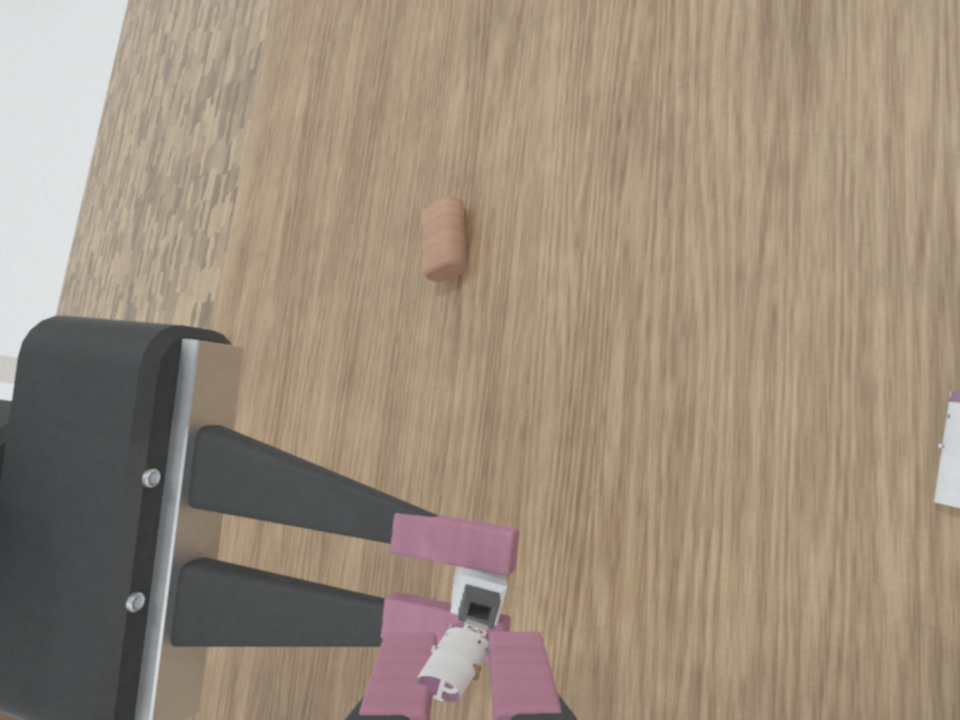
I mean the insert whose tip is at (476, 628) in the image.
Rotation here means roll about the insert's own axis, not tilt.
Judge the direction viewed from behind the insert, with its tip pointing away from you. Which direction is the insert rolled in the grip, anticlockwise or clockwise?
clockwise

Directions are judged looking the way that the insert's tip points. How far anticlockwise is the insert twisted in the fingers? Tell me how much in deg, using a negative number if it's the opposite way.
-17

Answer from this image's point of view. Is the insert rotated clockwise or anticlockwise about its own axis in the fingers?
clockwise

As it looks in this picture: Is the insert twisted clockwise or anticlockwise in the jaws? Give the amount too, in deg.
17° clockwise
